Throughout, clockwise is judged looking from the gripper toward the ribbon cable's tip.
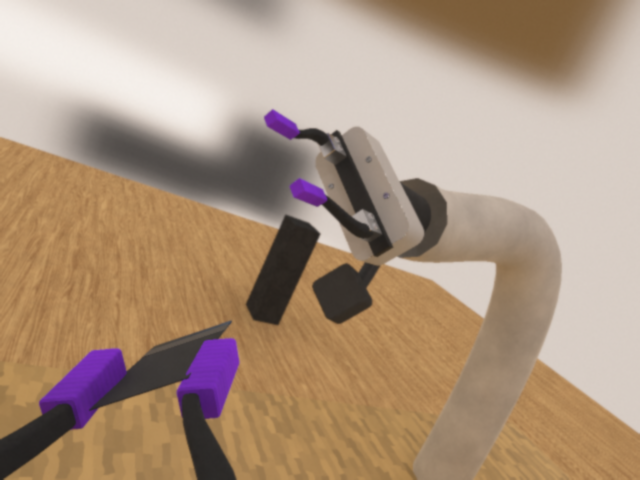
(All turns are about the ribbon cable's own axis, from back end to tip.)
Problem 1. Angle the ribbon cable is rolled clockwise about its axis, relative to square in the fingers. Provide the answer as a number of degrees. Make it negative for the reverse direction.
-13.6
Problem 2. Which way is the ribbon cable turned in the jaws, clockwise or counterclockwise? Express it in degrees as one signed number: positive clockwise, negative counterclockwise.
-13.6
